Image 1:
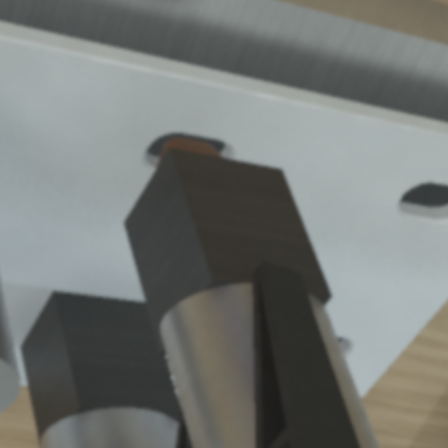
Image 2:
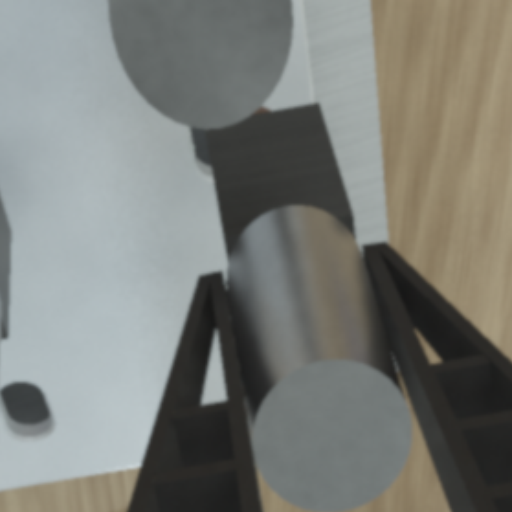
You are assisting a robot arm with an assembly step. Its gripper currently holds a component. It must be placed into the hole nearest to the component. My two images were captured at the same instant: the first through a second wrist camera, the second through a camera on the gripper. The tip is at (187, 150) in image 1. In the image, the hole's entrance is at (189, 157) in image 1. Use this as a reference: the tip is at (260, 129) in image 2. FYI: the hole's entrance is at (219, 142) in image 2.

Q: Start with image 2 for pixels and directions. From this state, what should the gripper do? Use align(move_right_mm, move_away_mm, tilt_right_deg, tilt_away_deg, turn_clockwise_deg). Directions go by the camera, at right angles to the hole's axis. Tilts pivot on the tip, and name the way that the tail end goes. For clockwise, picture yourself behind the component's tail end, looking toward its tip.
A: align(-5.7, 4.3, 0, 0, 0)

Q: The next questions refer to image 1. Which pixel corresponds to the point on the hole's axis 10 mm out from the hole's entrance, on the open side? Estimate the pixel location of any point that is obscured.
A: (206, 208)

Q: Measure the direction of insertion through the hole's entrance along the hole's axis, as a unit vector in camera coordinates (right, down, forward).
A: [-0.25, -0.74, 0.62]

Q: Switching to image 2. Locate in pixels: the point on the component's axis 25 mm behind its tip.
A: (289, 252)

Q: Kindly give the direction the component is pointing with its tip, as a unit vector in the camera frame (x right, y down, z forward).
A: [-0.08, -0.63, 0.77]

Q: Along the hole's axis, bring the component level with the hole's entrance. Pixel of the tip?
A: (255, 107)

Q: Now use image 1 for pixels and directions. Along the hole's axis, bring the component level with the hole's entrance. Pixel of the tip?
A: (178, 124)

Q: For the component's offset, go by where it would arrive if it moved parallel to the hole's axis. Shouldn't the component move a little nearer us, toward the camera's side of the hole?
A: No

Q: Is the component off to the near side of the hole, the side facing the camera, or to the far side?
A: near
